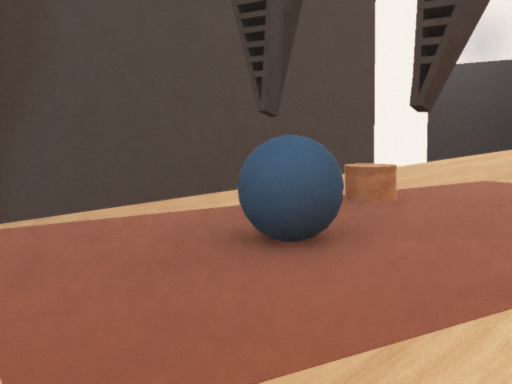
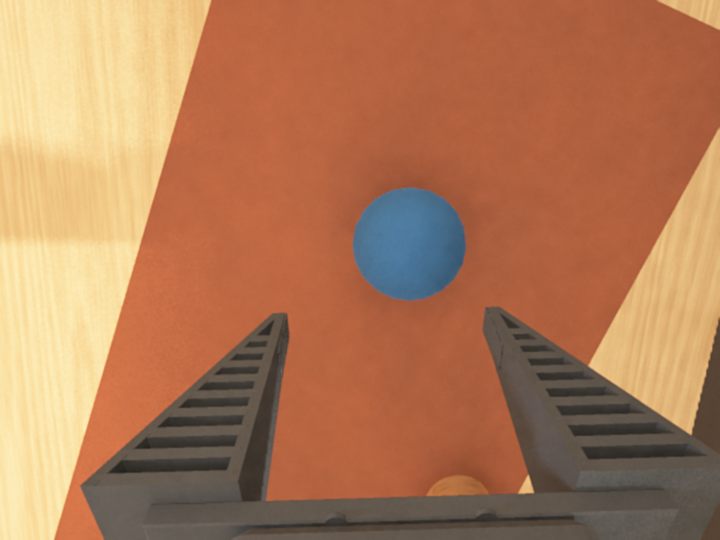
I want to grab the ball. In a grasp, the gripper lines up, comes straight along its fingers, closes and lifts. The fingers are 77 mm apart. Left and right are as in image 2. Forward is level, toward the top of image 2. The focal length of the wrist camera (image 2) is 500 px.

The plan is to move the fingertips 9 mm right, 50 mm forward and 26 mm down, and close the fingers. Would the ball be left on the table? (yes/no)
yes

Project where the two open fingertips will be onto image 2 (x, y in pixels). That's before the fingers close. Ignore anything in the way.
[313, 191] and [497, 186]

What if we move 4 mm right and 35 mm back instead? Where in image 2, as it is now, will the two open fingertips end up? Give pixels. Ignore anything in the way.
[301, 404] and [487, 399]

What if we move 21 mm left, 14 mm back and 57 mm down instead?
[262, 311] and [413, 306]

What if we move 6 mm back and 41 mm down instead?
[300, 306] and [461, 301]

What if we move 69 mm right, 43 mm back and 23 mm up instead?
[470, 455] and [677, 449]

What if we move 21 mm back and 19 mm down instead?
[295, 354] and [470, 349]

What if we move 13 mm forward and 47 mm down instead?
[300, 264] and [460, 259]

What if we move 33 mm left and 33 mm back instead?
[210, 400] and [398, 394]
